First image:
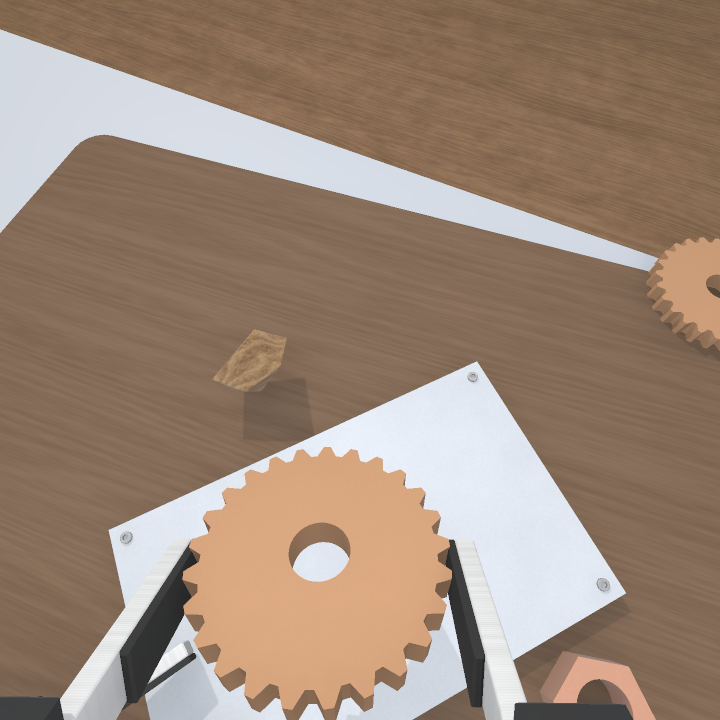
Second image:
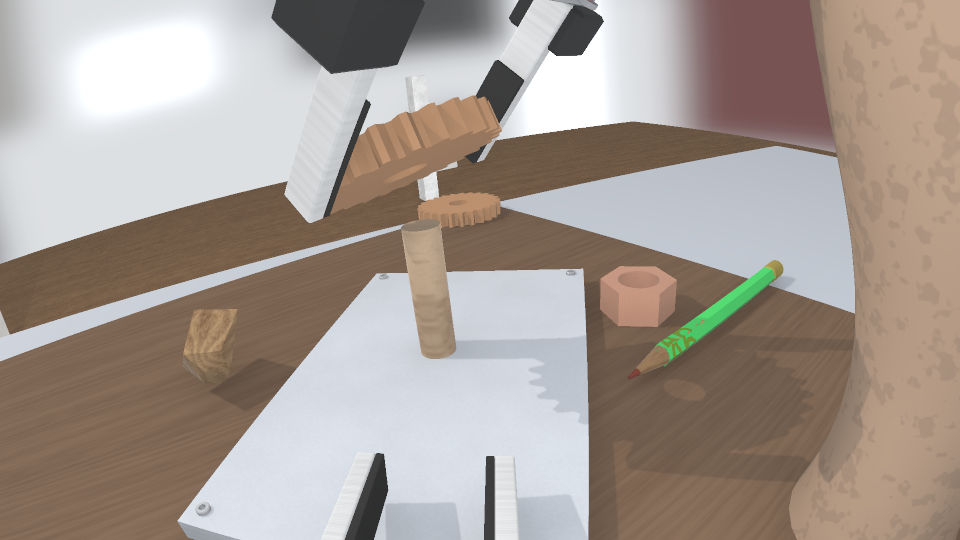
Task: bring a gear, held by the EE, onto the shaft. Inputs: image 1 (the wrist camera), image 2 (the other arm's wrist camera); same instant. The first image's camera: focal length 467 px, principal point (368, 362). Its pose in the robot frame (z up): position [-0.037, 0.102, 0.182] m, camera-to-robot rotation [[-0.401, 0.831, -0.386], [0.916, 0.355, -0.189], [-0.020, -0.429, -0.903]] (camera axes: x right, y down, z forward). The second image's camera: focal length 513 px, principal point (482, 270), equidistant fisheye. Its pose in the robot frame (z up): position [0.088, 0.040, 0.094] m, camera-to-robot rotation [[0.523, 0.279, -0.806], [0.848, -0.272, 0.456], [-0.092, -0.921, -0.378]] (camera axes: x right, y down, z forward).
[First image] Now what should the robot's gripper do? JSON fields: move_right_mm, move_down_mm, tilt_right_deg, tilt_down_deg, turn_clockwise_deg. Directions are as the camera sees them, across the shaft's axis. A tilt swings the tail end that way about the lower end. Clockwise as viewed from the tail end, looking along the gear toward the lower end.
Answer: {"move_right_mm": 13.7, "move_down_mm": -9.5, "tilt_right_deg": -2, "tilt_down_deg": 24, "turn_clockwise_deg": 0}
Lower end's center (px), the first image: (321, 569)
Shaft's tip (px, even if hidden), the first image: (382, 532)
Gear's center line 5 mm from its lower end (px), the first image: (320, 558)
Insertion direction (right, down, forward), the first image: [0.02, 0.43, 0.90]
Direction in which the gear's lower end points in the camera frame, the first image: [-0.01, 0.76, 0.65]
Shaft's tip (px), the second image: (420, 225)
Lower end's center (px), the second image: (404, 173)
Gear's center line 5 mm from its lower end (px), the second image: (396, 156)
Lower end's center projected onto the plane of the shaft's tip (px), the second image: (413, 243)
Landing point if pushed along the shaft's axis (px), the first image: (330, 571)
